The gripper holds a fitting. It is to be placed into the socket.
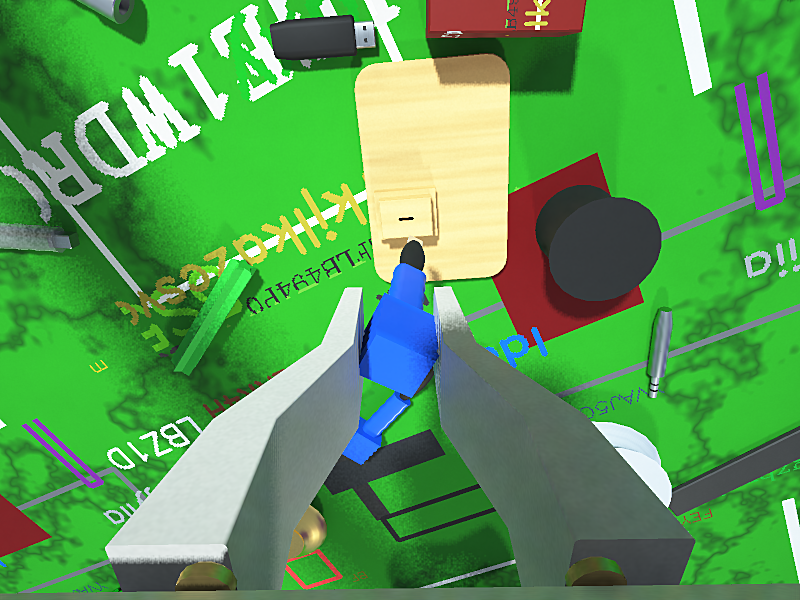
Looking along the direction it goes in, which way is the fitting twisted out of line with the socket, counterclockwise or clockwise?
It's twisted 31° clockwise out of line.

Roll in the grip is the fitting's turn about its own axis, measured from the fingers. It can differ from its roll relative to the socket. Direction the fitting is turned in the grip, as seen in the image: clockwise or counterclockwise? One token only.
clockwise

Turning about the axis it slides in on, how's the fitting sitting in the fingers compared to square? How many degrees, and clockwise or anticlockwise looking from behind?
26 degrees clockwise

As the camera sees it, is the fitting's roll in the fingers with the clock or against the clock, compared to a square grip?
with the clock

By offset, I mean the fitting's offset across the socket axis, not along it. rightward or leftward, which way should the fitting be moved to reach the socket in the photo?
leftward

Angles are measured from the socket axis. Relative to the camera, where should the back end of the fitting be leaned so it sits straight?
Toward the camera

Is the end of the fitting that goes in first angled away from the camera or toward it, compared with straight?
toward

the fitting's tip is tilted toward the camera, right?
yes

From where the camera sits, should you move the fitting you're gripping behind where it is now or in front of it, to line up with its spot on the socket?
In front

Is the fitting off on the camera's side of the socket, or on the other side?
the other side

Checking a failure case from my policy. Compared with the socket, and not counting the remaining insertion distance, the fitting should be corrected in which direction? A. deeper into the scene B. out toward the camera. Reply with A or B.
B

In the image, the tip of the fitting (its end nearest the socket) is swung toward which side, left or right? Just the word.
right

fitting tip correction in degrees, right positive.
-4
